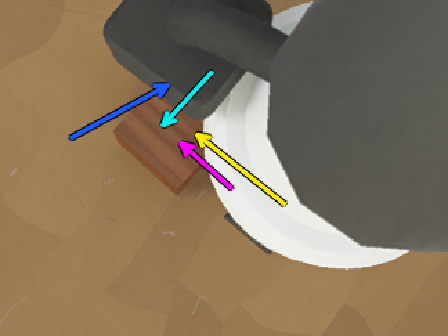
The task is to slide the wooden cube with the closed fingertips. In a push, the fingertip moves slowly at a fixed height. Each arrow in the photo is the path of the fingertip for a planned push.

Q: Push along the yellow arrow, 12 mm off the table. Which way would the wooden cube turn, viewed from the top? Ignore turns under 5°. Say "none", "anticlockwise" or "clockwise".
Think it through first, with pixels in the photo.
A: The push goes from [284, 203] to [197, 134].
In the photo, it goes mostly left.
The center of mass is at [174, 133].
The push's line passes above the center of mass.
Pushing left, above the center of mass, turns it counterclockwise.
Answer: anticlockwise
